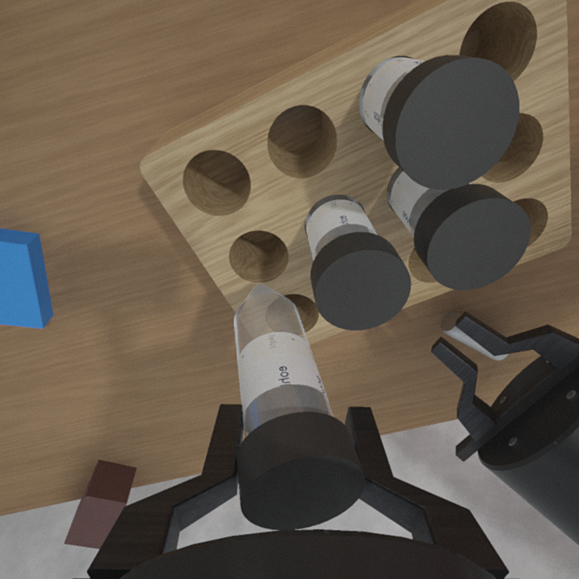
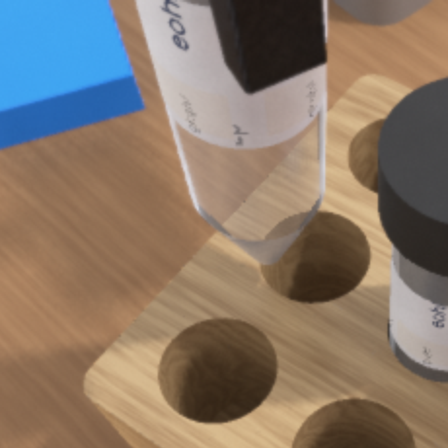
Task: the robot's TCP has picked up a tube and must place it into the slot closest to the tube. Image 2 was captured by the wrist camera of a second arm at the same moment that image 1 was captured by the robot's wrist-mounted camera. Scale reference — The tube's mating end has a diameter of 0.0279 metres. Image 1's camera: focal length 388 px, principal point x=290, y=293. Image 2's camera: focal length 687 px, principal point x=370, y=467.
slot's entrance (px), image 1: x=259, y=257
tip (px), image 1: x=260, y=289
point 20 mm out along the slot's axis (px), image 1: x=259, y=279
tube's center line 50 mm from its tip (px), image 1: x=275, y=360
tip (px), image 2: x=267, y=252
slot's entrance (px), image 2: x=314, y=255
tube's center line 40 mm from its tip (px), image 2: x=250, y=127
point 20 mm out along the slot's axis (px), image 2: x=307, y=200
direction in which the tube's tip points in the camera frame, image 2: [-0.07, 0.28, 0.96]
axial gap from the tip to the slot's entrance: 10 mm
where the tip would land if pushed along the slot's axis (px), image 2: x=272, y=276
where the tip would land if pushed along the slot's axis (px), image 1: x=260, y=279
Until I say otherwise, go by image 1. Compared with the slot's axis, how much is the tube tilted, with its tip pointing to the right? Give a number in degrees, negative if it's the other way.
-6
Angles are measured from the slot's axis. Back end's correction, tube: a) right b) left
b
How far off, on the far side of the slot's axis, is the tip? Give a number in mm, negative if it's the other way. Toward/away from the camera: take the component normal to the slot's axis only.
12
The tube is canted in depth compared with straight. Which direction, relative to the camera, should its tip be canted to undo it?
Toward the camera
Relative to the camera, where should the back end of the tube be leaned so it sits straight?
Away from the camera
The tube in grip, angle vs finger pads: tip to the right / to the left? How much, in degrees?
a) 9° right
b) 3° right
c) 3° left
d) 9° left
d
